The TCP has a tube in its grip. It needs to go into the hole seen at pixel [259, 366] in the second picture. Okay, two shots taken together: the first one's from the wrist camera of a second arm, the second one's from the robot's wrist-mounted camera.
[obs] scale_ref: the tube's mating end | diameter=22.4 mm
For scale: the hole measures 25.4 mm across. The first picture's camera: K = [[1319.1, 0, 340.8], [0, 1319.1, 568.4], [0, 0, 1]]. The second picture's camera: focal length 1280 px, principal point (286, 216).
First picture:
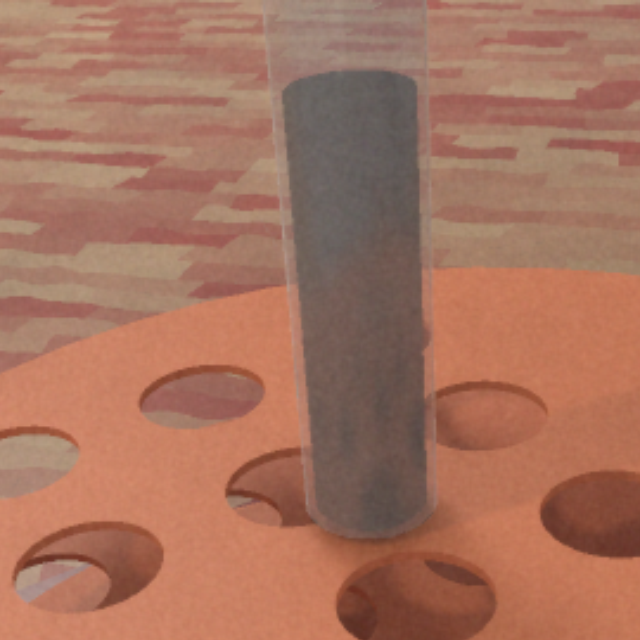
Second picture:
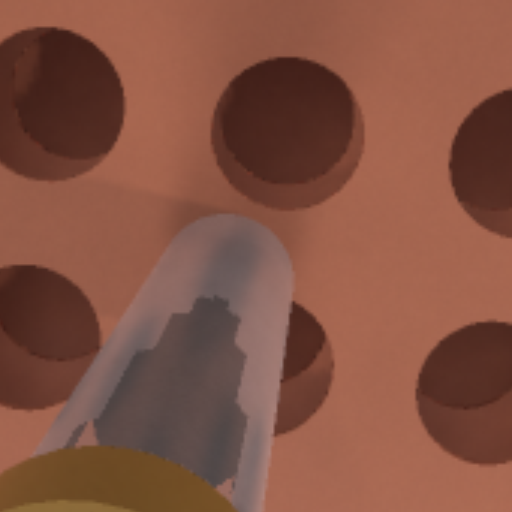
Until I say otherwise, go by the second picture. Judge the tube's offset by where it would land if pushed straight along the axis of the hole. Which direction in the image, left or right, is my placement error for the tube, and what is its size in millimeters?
Left, 5 mm

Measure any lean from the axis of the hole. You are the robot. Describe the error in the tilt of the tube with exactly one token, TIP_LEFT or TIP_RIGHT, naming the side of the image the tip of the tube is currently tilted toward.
TIP_RIGHT

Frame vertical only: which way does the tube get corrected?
Toward the bottom
